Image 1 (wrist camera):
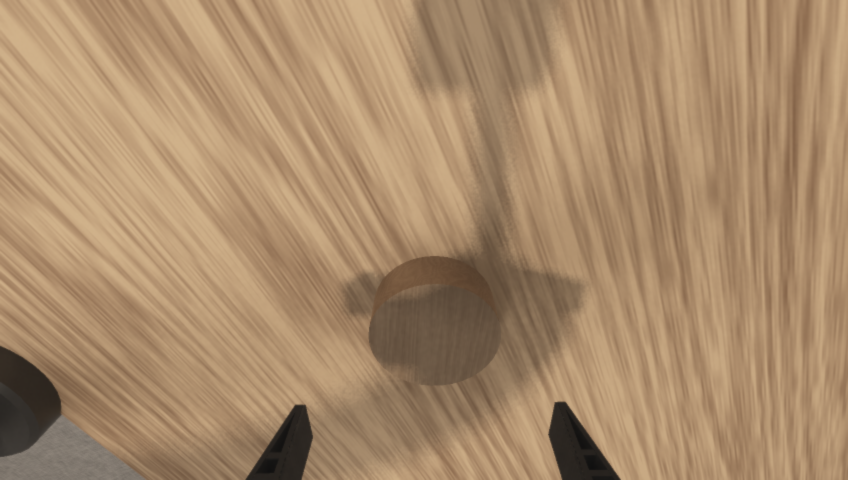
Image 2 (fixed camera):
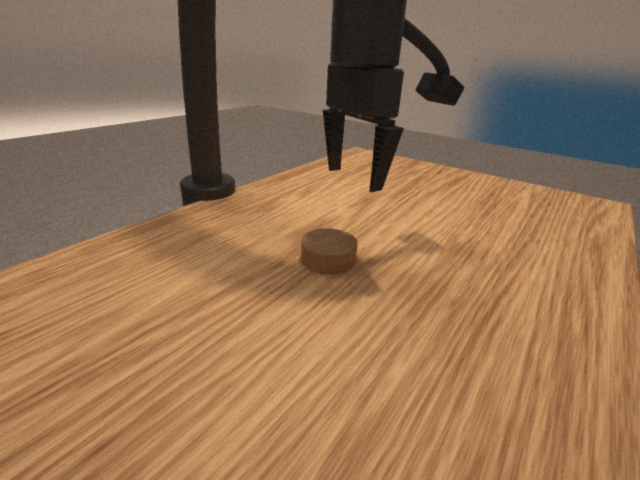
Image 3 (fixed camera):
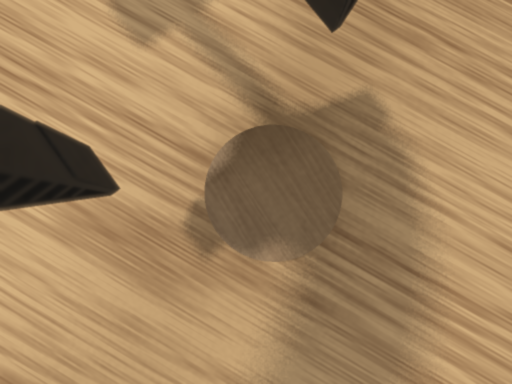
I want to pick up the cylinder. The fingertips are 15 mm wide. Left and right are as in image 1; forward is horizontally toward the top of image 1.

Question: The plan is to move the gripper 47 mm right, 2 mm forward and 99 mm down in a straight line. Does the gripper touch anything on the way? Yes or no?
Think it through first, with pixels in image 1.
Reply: Path of the gripper's tip: (430, 419) to (517, 253)
Height above the table: 96 mm to -3 mm
After 79 mm, a finger hits the cylinder at (419, 299).
Answer: Yes
